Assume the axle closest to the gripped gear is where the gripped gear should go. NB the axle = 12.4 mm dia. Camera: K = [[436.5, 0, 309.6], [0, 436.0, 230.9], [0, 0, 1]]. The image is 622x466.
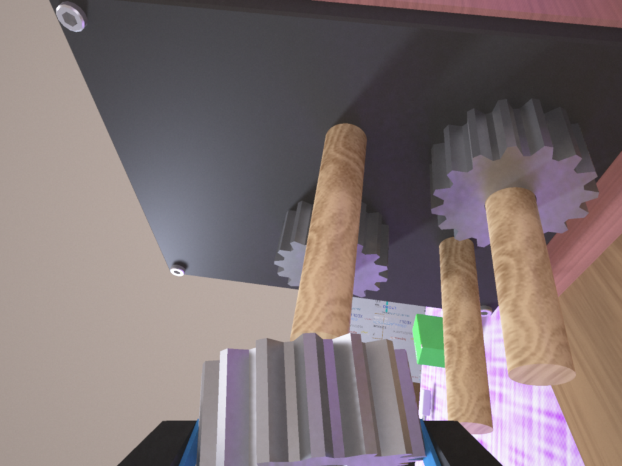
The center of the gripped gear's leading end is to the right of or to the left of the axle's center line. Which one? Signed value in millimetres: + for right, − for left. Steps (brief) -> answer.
Leading end at [305, 367], axle at [318, 344]
Gap along the axis ≈ 5.8 mm
Pushed straight on, it lands at [309, 340]
Its miss has a component of 9.9 px left
Scale that way ≈ 4.76 px/mm
Offset = 9.9 / 4.76 = 2.1 mm
So: -2.1
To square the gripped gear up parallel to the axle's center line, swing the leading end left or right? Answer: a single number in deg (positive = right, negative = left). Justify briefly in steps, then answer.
Leading end at [305, 367]
10 mm back along its center line: [308, 421]
If it were straight, that would be at [297, 419]
The difference has a component of 11.3 px right
At about 5.31 px/mm, that's 11.3 / 5.31 = 2.1 mm
Its back end leans asin(2.1 / 10) = 12° that way, so its leading end points left
So: 12
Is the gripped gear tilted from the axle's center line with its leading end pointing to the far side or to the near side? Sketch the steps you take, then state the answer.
Leading end at [305, 367]
10 mm back along its center line: [308, 421]
If it were straight, that would be at [297, 419]
The difference has a component of 0.9 px to the far side
At about 1.33 px/mm, that's 0.9 / 1.33 = 0.7 mm
Its back end leans asin(0.7 / 10) = 4° that way, so its leading end points to the near side
So: near side
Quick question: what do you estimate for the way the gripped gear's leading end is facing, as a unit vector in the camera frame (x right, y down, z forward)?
[-0.07, -0.84, 0.54]
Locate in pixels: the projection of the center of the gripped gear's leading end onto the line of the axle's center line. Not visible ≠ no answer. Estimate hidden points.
[315, 371]
